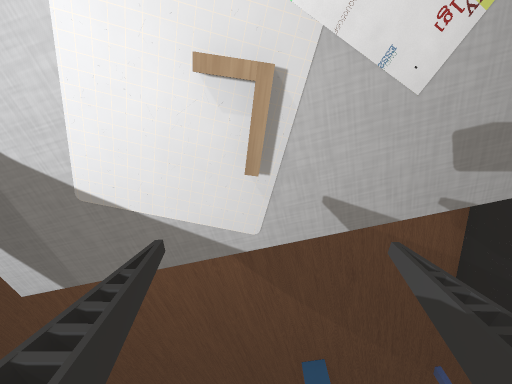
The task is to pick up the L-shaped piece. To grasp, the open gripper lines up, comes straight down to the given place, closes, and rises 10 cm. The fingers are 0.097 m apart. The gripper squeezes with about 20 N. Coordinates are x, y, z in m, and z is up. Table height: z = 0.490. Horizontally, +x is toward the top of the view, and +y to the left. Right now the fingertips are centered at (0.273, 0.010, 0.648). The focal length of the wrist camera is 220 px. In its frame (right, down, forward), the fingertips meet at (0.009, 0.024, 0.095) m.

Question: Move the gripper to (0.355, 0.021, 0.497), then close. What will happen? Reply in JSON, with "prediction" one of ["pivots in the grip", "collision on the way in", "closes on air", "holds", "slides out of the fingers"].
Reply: {"prediction": "collision on the way in"}

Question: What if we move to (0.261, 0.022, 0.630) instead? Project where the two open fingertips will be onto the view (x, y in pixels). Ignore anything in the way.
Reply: (158, 241) and (343, 243)

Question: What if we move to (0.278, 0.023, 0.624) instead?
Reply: (153, 206) and (341, 207)

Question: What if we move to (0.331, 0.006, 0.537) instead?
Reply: (210, 89) and (336, 91)

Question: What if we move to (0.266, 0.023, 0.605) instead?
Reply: (170, 208) and (328, 210)

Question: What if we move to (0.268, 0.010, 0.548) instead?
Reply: (209, 171) and (323, 172)

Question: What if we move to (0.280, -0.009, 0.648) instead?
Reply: (206, 232) and (438, 234)

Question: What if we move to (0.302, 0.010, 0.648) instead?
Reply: (149, 182) and (410, 185)

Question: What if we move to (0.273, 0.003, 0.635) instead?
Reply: (188, 227) and (389, 229)
